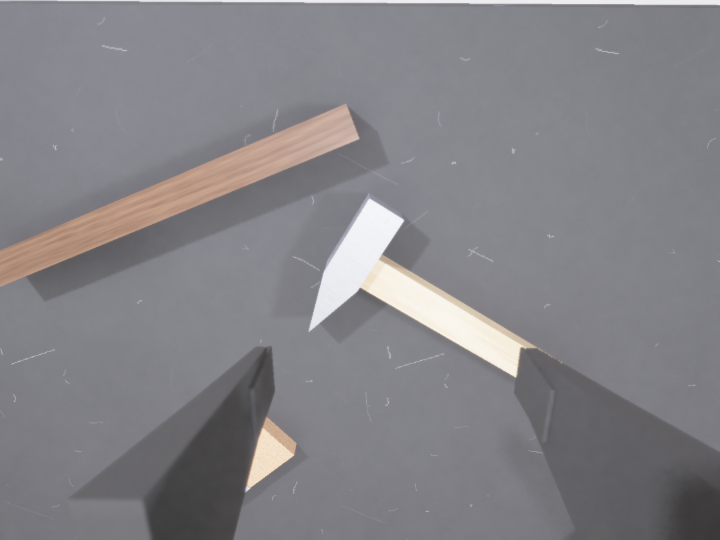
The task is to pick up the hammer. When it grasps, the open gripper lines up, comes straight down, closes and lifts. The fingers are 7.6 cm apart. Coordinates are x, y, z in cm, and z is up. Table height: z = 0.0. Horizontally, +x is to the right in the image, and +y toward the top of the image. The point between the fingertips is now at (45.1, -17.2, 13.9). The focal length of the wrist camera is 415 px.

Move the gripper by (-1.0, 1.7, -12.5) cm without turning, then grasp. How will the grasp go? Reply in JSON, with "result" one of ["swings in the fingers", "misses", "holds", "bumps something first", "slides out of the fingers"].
{"result": "holds"}
